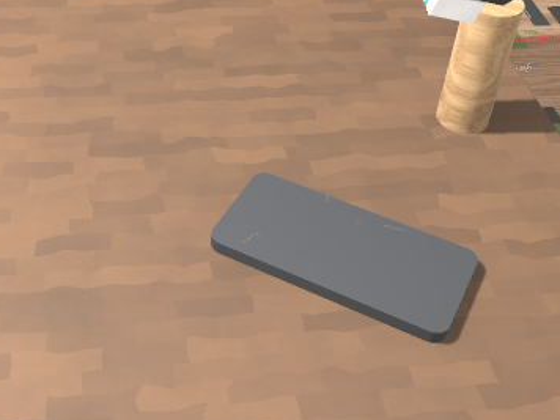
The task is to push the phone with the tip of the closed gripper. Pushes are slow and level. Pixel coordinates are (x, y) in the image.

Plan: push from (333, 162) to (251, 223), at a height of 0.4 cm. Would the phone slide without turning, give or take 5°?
No
